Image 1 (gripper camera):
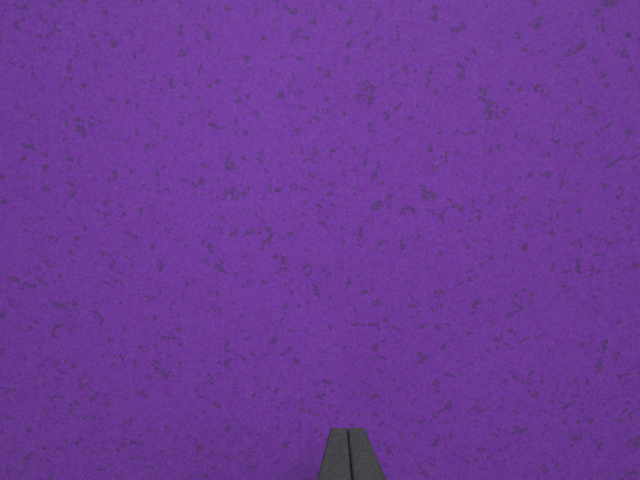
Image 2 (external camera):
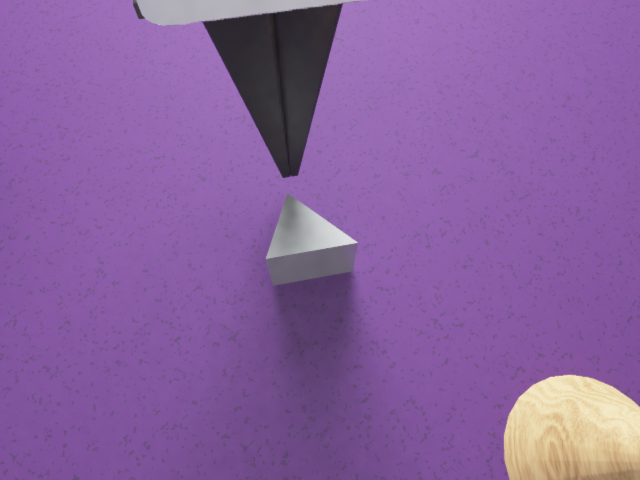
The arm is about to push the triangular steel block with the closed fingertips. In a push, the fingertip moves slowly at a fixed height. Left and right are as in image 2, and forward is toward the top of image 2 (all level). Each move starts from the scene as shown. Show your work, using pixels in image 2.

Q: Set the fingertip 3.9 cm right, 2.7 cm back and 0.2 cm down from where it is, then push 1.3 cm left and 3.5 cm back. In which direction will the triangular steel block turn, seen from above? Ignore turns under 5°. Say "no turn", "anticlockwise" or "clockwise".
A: Center of mass: [304, 246]
Path: [360, 210] to [337, 271]
Looking along the push, its line passes 1.9 cm left of the center of mass.
Pushing on the left turns it clockwise.
Answer: clockwise

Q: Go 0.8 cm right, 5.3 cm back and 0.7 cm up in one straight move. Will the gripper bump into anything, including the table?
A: Path of the gripper's tip: [288, 166] to [299, 249]
Height above the table: 1.6 cm to 2.3 cm
After 2.1 cm, a finger hits the triangular steel block at [287, 193].
Answer: Yes

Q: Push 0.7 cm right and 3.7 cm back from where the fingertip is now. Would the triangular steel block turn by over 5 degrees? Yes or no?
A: Center of mass: [304, 246]
Path: [288, 166] to [300, 226]
The line of the push goes through the center of mass.
The fingertip meets that side 50° from head-on, so it slides along it, and the force ends up right of the center of mass.
That turns it counterclockwise.
Answer: Yes

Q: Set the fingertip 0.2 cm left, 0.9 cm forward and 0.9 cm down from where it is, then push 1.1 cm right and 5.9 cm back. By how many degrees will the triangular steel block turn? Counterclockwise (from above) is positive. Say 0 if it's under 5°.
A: Center of mass: [304, 246]
Path: [286, 161] to [304, 255]
The line of the push goes through the center of mass.
The fingertip meets that side 49° from head-on, so it slides along it, and the force ends up right of the center of mass.
That turns it counterclockwise.
Answer: 25
